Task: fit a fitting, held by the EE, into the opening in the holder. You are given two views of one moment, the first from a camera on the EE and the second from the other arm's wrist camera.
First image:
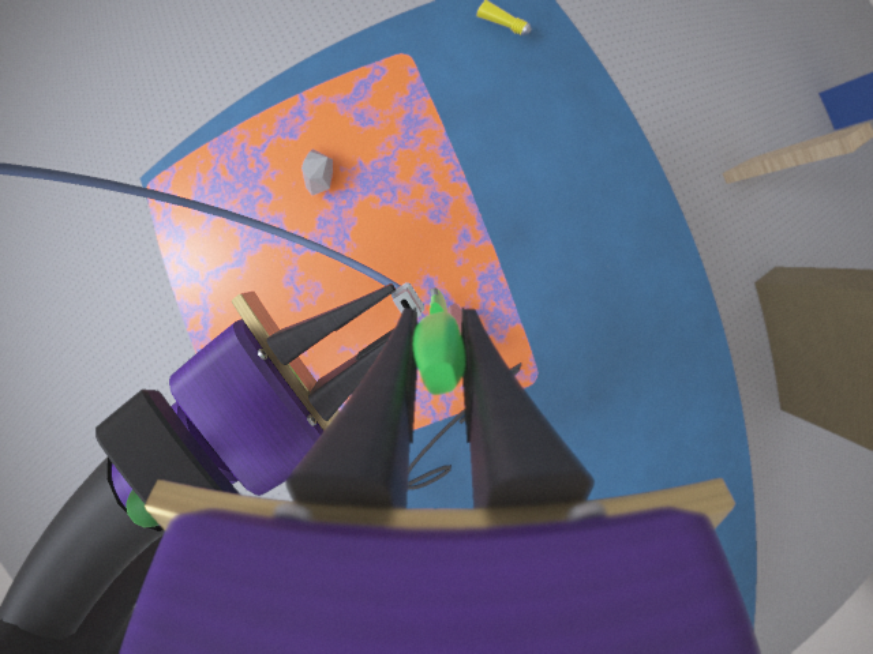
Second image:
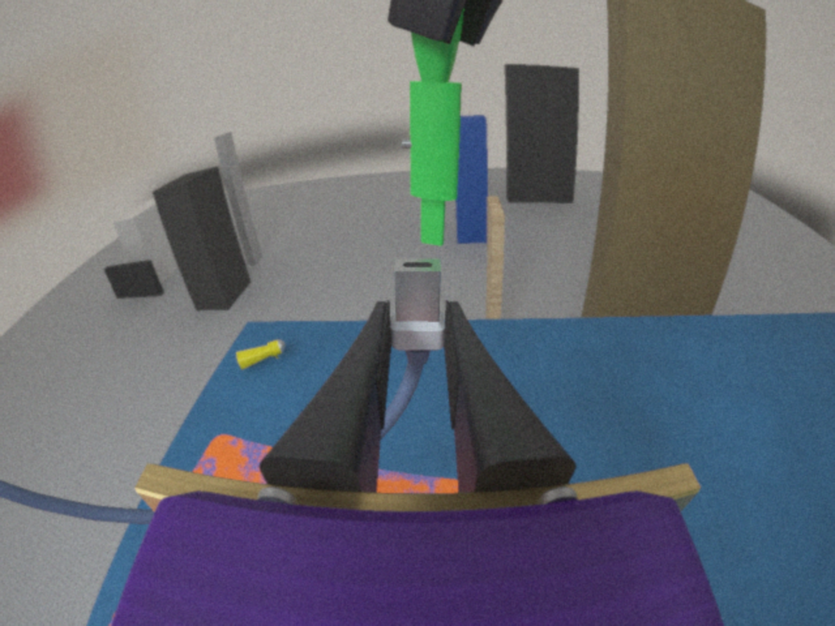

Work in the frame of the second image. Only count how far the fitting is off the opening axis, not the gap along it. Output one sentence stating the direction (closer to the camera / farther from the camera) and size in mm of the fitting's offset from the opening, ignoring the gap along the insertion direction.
The fitting is 12.0 mm farther from the camera.
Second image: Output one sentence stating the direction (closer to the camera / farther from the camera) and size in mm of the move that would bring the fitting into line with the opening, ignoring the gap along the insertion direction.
Move it 12.0 mm closer to the camera.
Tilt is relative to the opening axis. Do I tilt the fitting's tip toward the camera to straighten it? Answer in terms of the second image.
Yes.
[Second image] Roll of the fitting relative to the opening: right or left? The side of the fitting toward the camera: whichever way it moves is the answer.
left
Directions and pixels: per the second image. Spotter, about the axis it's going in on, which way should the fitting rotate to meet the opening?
Counterclockwise
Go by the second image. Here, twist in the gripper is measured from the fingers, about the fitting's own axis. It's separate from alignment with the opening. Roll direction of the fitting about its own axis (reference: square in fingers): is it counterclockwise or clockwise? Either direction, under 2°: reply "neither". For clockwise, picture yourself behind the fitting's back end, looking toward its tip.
counterclockwise
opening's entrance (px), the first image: x=407, y=307
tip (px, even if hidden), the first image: x=439, y=298
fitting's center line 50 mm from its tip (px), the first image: x=439, y=330
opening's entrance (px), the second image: x=417, y=264
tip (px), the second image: x=432, y=243
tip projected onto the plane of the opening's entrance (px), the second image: x=432, y=243
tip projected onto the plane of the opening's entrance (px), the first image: x=439, y=298
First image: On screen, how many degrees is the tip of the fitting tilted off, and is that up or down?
2°, up
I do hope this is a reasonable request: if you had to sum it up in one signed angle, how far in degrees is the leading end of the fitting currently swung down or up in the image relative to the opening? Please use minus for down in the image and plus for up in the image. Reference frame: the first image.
+2°
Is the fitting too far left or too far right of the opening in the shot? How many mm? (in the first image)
Right, 12.1 mm
